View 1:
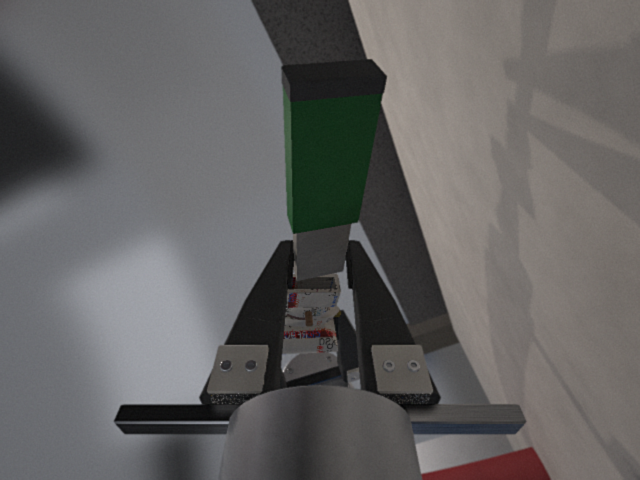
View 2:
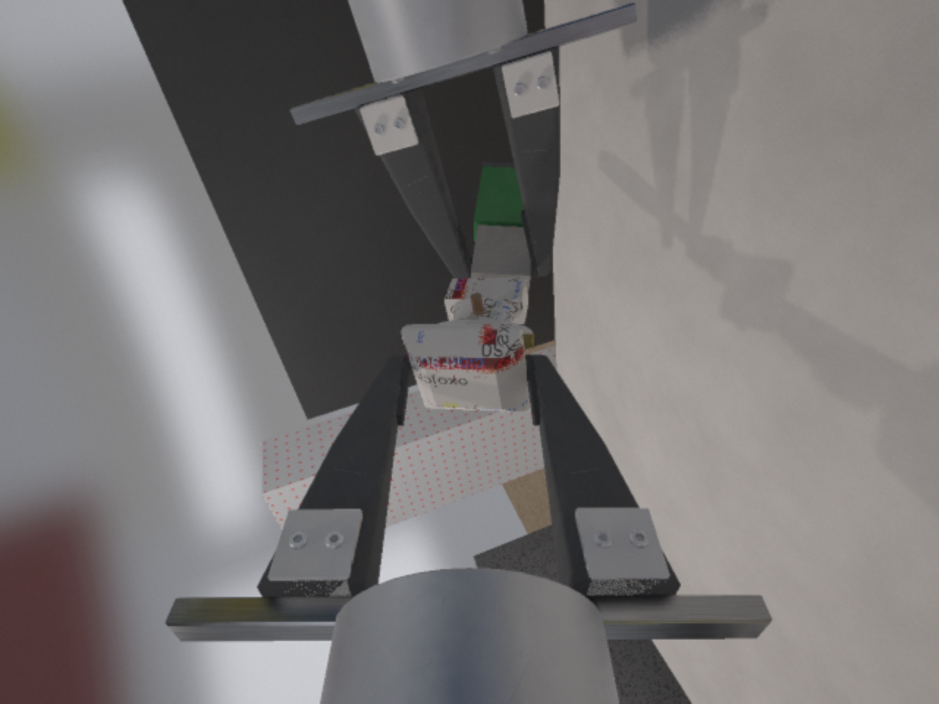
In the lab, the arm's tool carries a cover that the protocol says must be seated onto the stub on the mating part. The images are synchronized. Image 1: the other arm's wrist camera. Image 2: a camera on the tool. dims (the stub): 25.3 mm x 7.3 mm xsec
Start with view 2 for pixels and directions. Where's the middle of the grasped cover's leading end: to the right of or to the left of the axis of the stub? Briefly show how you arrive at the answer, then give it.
Leading end at (490, 290), stub at (500, 281)
Gap along the axis ≈ 8.5 mm
Pushed straight on, it lands at (491, 278)
Its miss has a component of 8.7 px left
Scale that way ≈ 2.34 px/mm
Offset = 8.7 / 2.34 = 3.7 mm
Final answer: left
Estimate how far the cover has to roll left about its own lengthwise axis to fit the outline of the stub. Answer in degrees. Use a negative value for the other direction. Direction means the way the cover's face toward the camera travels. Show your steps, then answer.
Across its leading end, its midline runs from (454, 291) to (527, 289)
Matched to the stub, that would run from (453, 286) to (527, 294)
So it's rolled about 10° left
Final answer: -10
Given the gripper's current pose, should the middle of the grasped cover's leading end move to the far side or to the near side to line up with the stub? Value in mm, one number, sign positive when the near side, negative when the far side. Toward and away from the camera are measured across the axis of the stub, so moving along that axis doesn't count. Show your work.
View 2: leading end at (490, 290), stub at (500, 281)
View 1: leading end at (312, 282), stub at (318, 270)
Let g be the gap along the axis, d the offset away from view 2's camera, and s the offset to the right in view 2
s ≈ -3.7 mm
In view 2 it looks 4.1 mm out along the axis: 0.6 g + 0.8 d + 0.01 s = 4.1
In view 1 it looks 6.9 mm out along the axis: 0.58 g - 0.76 d - 0.3 s = 6.9
Solving: g = 8.5 mm, d = -1.2 mm
Final answer: -1.2
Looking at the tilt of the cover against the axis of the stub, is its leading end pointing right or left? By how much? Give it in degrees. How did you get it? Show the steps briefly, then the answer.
Leading end at (490, 290)
50 mm back along its center line: (466, 376)
If it were straight, that would be at (481, 379)
The difference has a component of 14.7 px left
At about 2.9 px/mm, that's 14.7 / 2.9 = 5.1 mm
Its back end leans asin(5.1 / 50) = 6° that way, so its leading end points right
Final answer: right, 6°
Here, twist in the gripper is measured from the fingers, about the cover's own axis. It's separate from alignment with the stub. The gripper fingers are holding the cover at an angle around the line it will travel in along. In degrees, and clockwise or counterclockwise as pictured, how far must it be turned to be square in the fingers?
9 degrees, clockwise
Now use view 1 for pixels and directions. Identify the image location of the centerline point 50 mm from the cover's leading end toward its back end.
(302, 328)
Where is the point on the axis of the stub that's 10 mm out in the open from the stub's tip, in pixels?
(317, 281)
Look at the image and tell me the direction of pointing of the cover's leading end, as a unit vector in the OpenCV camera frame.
[0.14, -0.68, -0.72]
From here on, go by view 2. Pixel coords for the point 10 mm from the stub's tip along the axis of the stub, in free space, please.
(498, 295)
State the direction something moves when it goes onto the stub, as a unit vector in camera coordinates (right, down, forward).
[0.09, -0.70, 0.71]
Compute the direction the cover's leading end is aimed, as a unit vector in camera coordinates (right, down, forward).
[0.19, -0.68, 0.71]
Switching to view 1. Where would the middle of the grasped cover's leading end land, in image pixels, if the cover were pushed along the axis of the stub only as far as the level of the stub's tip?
(312, 273)
